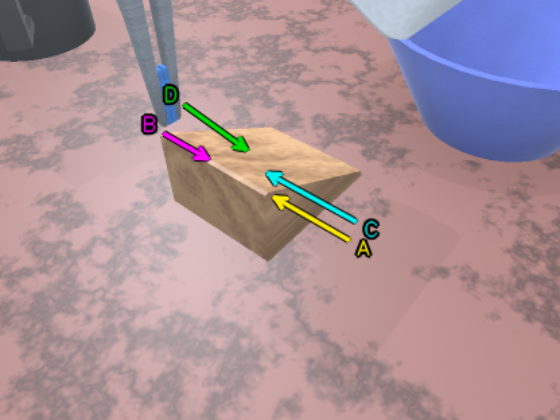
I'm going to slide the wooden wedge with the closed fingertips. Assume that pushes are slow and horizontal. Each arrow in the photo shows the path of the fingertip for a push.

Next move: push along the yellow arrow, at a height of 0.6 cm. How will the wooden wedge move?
It slides along with almost no turn.
